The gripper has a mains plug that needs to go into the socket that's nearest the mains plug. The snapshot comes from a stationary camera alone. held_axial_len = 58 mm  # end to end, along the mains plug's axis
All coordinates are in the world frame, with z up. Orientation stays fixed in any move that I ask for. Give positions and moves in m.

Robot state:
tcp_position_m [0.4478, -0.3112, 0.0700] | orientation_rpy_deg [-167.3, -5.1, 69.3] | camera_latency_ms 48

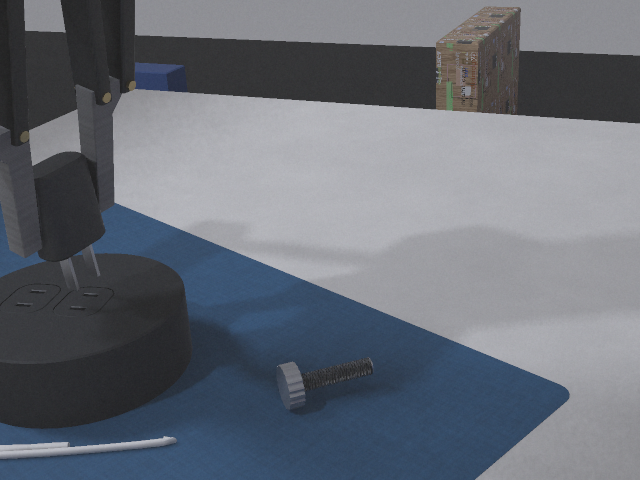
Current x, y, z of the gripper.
[0.4478, -0.3112, 0.0700]
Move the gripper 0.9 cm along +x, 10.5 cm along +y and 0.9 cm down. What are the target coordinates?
[0.4568, -0.2062, 0.0610]
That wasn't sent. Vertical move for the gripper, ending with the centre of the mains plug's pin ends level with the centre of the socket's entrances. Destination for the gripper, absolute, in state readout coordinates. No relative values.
[0.4478, -0.3112, 0.0604]
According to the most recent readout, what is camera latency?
48 ms
